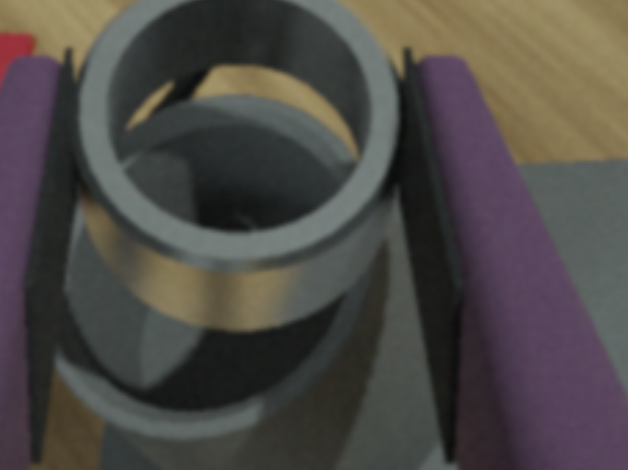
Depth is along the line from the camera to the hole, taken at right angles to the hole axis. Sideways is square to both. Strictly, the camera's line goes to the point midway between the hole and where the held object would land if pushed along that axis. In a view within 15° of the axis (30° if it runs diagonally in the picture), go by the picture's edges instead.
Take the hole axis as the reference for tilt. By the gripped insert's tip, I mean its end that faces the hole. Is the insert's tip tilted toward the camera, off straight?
No.
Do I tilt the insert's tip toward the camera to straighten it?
Yes.
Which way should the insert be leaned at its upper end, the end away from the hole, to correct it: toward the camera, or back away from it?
Back away from it
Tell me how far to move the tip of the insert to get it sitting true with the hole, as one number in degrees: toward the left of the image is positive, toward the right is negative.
-14.4°
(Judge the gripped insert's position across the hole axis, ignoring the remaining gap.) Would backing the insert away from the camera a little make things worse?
No
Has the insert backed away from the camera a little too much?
No
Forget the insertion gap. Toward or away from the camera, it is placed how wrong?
Too much toward the camera
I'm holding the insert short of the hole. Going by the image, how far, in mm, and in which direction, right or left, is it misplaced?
8 mm, right
